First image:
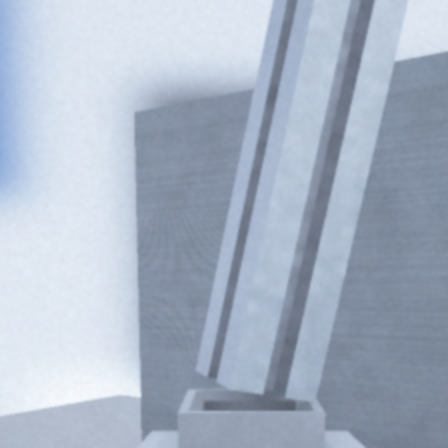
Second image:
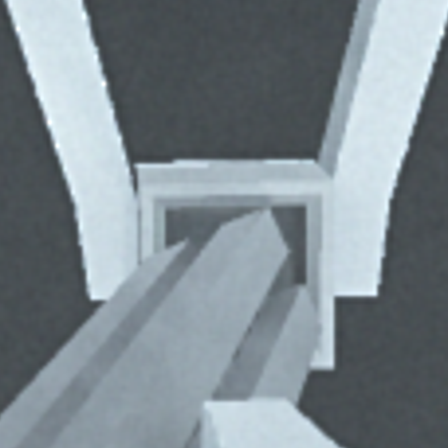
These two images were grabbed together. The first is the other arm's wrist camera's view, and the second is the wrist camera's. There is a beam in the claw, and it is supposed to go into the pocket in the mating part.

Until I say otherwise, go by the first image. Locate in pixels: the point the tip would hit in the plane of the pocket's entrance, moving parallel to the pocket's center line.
(253, 398)
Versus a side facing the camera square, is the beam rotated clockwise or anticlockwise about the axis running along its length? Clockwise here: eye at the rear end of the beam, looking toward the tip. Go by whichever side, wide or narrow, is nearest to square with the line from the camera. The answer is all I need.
anticlockwise
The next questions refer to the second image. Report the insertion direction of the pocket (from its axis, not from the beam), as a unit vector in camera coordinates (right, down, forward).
[0.03, -0.18, 0.98]
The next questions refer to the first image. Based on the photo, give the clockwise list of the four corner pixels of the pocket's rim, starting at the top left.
(204, 392), (295, 392), (303, 409), (198, 409)
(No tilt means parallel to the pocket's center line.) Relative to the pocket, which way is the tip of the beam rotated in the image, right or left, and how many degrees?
Left, 12.2 degrees
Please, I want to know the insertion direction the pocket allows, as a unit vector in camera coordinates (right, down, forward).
[0.00, 0.99, 0.15]
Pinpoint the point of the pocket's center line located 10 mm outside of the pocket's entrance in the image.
(250, 354)
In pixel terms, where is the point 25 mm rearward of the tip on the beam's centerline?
(278, 272)
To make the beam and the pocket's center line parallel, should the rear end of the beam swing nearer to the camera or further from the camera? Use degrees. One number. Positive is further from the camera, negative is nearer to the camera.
-1.4
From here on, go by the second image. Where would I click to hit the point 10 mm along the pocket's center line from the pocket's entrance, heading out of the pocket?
(242, 290)
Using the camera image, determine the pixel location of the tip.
(234, 292)
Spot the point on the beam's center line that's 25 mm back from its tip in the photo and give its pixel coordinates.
(208, 333)
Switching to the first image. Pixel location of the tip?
(253, 385)
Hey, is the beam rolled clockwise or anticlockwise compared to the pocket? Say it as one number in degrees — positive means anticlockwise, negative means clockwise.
24.1
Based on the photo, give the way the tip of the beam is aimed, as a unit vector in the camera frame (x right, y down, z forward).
[-0.21, 0.97, 0.13]
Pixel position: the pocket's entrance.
(250, 400)
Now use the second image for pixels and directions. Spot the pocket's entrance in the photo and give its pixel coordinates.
(237, 277)
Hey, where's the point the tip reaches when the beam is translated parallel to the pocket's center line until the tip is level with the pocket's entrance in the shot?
(232, 288)
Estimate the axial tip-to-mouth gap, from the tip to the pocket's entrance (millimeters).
3
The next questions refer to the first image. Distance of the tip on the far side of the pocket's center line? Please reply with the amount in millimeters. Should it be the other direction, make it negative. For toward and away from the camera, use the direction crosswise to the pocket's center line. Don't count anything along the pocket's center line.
2
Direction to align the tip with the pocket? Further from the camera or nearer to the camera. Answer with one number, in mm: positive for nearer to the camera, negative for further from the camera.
2
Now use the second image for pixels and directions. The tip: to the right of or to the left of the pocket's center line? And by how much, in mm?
1 mm left
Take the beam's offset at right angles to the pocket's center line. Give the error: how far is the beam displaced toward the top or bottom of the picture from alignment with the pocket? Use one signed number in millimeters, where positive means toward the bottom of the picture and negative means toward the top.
+2 mm
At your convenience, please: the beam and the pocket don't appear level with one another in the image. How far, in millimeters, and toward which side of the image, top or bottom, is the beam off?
Toward the bottom, 2 mm
